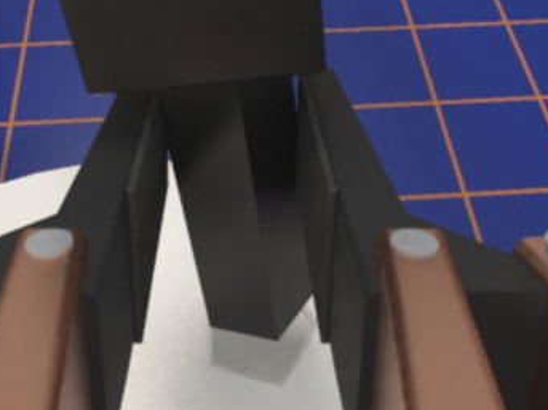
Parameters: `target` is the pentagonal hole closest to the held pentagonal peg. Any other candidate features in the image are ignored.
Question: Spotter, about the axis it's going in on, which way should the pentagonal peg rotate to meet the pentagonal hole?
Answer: Counterclockwise

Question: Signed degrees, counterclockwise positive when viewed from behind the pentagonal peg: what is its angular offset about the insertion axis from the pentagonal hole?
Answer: -1.7

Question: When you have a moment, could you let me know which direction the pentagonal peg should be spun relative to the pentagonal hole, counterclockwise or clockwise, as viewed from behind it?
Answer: Counterclockwise

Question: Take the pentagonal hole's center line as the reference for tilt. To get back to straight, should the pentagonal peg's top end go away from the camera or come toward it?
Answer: Toward

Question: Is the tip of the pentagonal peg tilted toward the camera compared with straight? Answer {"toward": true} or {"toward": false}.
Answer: {"toward": true}

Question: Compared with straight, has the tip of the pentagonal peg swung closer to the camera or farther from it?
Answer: closer

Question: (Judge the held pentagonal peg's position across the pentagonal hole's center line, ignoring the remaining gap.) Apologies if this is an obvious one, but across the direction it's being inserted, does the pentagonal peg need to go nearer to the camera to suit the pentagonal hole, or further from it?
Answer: nearer

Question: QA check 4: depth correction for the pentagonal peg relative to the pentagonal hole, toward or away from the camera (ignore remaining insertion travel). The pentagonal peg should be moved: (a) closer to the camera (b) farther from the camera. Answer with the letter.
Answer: a

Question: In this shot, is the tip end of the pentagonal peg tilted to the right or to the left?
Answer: It's tilted to the right.

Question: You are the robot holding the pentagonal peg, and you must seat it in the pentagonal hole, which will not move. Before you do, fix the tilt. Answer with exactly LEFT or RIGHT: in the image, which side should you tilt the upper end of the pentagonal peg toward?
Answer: RIGHT
